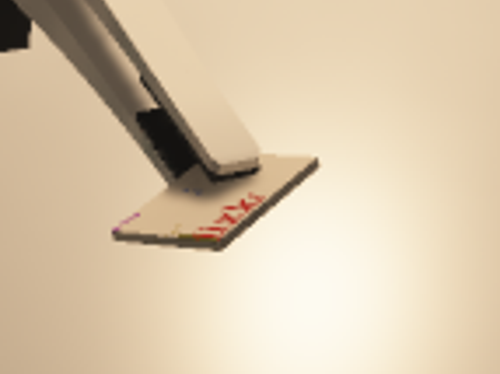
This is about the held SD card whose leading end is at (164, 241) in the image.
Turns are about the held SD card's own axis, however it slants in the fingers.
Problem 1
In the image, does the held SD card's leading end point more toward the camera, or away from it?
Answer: toward
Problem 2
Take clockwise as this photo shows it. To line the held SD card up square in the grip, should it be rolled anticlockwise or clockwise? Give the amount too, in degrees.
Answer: clockwise, 25 degrees
